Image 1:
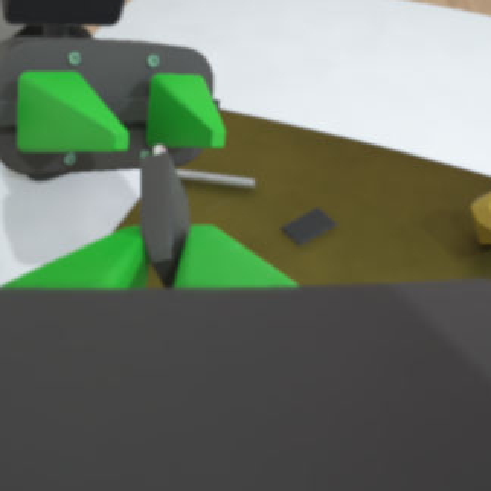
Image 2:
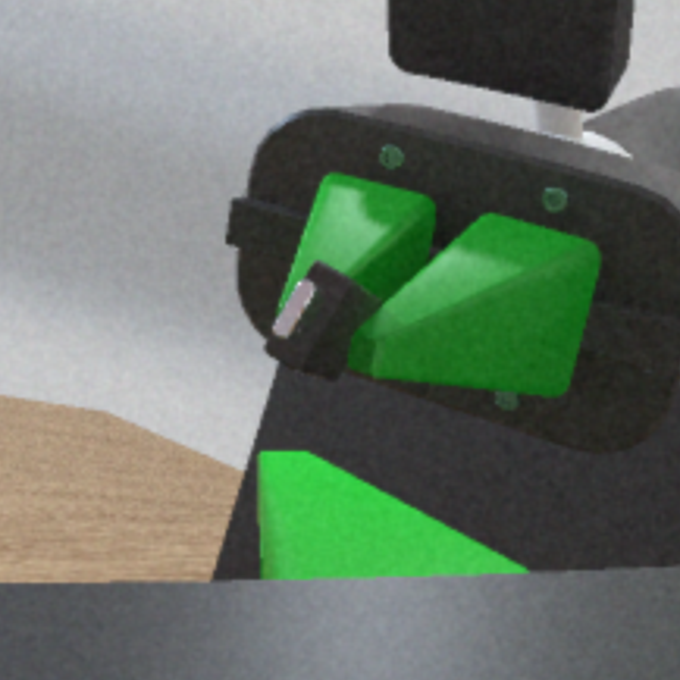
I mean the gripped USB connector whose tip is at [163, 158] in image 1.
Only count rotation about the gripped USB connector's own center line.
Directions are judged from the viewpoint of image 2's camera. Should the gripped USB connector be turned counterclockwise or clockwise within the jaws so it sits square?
Counterclockwise
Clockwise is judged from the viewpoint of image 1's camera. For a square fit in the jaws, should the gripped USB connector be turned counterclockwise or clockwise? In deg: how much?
13.1° clockwise
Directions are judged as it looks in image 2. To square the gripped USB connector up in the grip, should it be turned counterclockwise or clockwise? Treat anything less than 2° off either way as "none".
Counterclockwise
